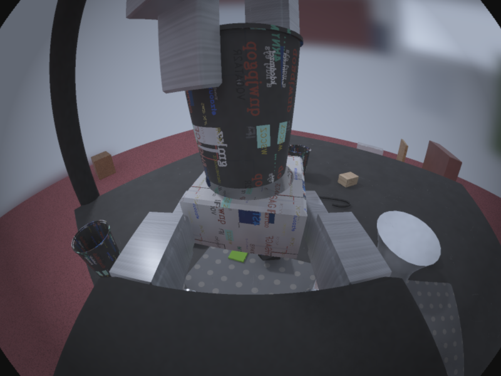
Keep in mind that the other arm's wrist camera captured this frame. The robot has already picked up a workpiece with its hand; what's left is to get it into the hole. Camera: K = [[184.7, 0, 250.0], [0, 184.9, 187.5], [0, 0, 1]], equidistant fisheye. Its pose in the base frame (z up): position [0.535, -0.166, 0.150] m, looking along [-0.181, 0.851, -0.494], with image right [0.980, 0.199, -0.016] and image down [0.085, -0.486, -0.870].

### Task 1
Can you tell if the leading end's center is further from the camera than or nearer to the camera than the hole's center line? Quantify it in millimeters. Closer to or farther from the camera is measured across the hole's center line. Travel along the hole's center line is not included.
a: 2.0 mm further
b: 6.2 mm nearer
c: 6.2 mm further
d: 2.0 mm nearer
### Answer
d

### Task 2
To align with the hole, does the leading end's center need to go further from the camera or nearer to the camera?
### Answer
further

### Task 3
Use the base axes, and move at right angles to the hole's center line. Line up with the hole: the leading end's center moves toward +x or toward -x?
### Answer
+x

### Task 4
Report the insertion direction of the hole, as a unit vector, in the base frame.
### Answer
[-0.01, 0.07, -1.00]

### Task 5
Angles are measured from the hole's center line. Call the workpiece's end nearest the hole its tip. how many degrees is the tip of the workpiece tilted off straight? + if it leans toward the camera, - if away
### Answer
+2°

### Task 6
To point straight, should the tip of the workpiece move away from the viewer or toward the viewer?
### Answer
away

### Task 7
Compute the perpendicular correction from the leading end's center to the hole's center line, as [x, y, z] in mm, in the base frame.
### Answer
[1.9, 2.5, 0.1]

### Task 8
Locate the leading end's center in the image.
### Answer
(245, 167)

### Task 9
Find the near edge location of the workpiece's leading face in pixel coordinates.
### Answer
(245, 188)

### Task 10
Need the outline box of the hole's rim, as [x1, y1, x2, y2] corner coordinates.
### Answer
[205, 156, 293, 200]

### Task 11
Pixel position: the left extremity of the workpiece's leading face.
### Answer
(206, 169)

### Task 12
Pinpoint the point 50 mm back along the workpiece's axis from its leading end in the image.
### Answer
(240, 78)

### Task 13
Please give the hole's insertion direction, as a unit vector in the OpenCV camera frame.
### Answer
[0.02, 0.84, 0.55]

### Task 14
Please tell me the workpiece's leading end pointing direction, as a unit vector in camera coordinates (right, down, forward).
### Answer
[0.04, 0.85, 0.52]

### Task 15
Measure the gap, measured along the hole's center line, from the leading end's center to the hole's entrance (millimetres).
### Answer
5.2 mm

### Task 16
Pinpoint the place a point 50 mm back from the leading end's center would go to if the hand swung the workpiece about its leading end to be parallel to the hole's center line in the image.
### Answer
(242, 78)

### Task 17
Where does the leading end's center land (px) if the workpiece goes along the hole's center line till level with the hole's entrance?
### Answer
(245, 175)
